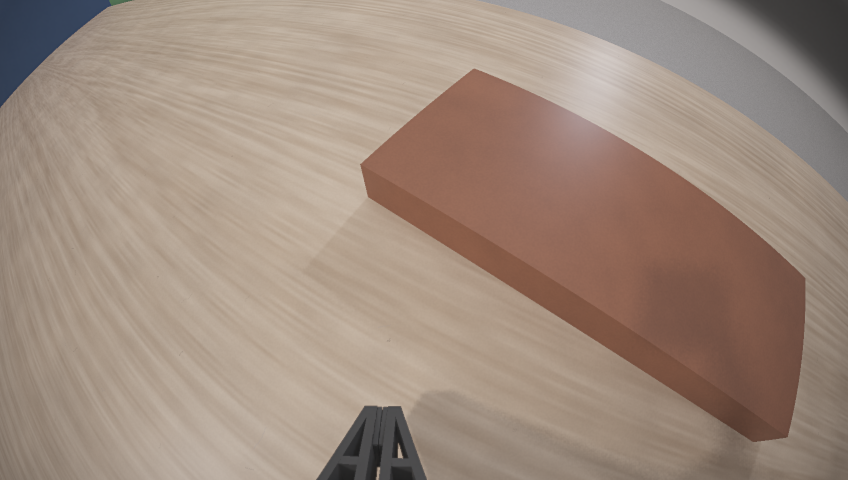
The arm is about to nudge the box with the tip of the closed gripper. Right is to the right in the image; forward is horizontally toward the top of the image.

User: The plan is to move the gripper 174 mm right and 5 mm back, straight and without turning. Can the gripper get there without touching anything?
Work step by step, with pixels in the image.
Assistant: Path of the gripper's tip: [384, 418] to [784, 362]
Height above the table: 17 mm to 17 mm
After 106 mm, a finger hits the box at [704, 378].
Answer: No
